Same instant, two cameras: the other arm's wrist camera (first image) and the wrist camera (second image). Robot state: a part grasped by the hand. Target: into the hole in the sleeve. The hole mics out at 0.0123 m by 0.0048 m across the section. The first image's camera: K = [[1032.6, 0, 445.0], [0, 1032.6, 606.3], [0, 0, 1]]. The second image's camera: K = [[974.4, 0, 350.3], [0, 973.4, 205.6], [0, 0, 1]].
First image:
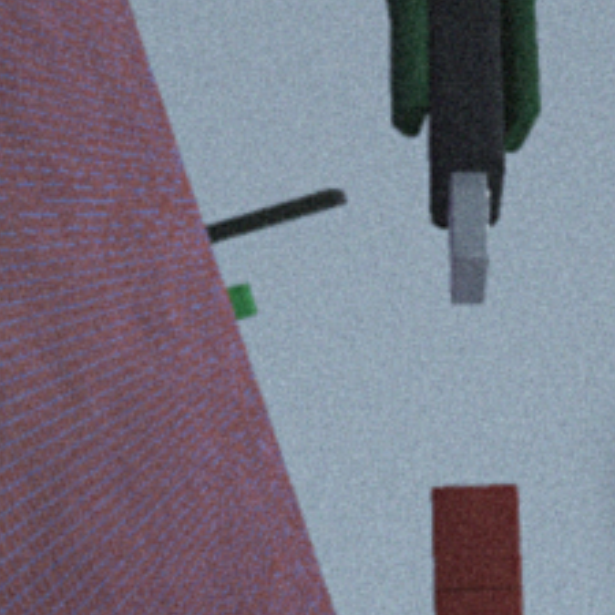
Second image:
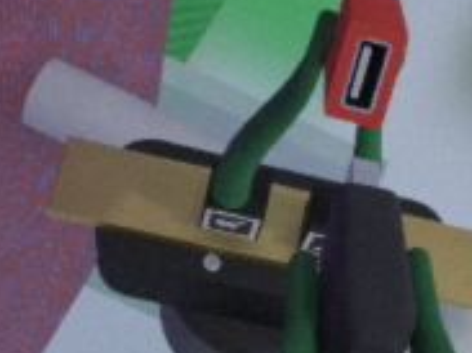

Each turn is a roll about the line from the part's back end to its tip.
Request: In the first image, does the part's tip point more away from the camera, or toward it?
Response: toward
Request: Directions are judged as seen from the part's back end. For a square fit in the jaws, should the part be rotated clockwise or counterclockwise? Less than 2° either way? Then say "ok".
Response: counterclockwise
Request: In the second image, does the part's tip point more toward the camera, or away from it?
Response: away
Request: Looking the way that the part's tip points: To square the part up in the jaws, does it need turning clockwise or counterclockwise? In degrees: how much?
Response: counterclockwise, 13.9°
